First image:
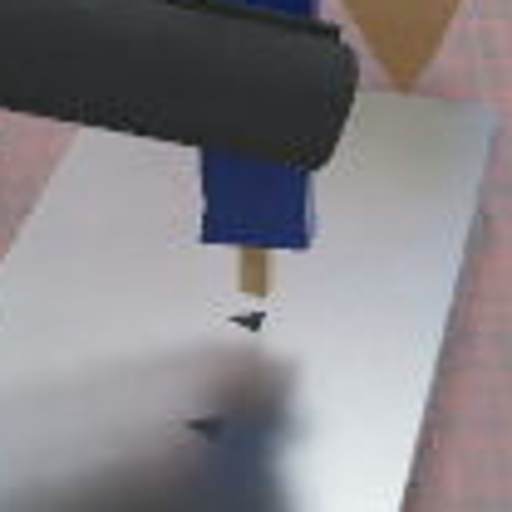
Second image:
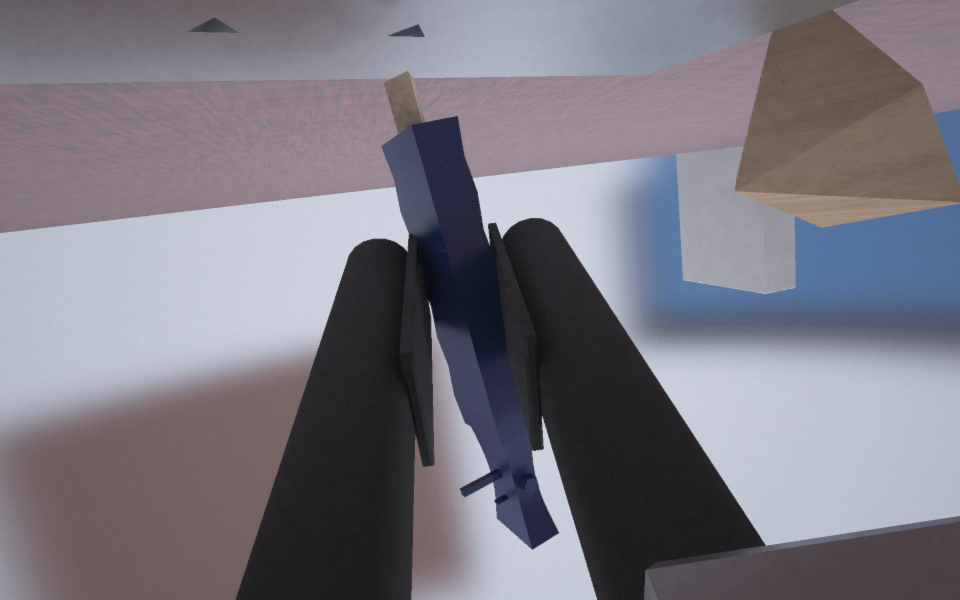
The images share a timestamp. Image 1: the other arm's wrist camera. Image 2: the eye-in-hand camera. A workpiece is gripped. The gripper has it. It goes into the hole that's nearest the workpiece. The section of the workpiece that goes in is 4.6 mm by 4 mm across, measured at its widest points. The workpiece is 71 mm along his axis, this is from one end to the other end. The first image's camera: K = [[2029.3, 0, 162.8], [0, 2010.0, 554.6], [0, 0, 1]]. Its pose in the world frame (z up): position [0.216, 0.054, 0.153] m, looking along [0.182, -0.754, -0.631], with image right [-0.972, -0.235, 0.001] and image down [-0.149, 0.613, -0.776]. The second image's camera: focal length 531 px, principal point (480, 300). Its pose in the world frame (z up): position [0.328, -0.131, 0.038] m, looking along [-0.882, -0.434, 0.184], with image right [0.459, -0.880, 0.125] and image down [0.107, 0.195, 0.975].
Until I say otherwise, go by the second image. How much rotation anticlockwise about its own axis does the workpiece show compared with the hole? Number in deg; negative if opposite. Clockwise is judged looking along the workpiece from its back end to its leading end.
0

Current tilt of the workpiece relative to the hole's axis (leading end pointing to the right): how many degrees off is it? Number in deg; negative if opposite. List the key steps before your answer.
Leading end at (401, 76)
50 mm back along its center line: (493, 406)
If it were straight, that would be at (450, 416)
The difference has a component of 43.6 px to the right
At about 6.44 px/mm, that's 43.6 / 6.44 = 6.8 mm
Its back end leans asin(6.8 / 50) = 8° that way, so its leading end points to the left
Answer: -8
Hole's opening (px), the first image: (249, 320)
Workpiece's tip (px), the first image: (258, 292)
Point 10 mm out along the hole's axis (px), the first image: (252, 252)
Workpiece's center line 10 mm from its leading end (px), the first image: (259, 217)
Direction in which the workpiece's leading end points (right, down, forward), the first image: [0.02, 0.85, 0.52]
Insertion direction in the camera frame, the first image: [0.00, 0.78, 0.63]
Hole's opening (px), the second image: (409, 32)
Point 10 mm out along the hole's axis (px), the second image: (420, 109)
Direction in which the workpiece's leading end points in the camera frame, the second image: [-0.26, -0.95, -0.19]
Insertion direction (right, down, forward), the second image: [-0.13, -0.97, -0.18]
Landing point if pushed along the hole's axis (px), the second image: (395, 35)
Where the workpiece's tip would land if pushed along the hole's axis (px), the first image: (257, 328)

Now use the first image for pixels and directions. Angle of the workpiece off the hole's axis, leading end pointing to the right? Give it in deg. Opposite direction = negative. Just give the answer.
2

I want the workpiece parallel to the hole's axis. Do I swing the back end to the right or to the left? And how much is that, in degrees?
2 degrees right
